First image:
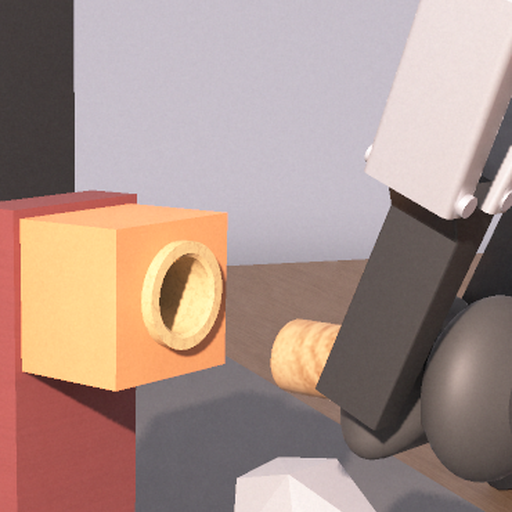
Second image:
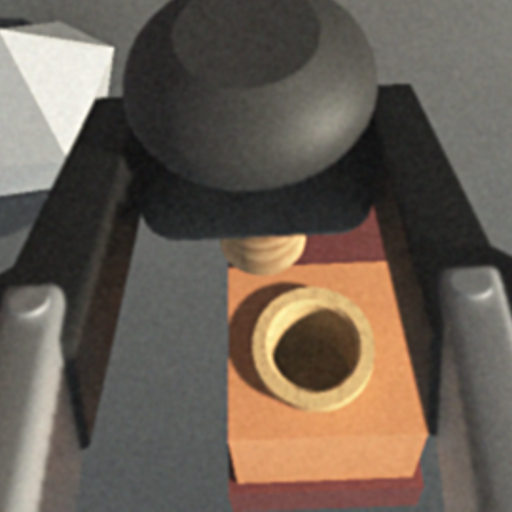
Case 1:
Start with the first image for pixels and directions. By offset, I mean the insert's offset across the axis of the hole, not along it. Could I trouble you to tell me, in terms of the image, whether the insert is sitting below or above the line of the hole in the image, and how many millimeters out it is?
Below, 11 mm
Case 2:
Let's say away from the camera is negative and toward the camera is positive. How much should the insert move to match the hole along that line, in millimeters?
+13 mm
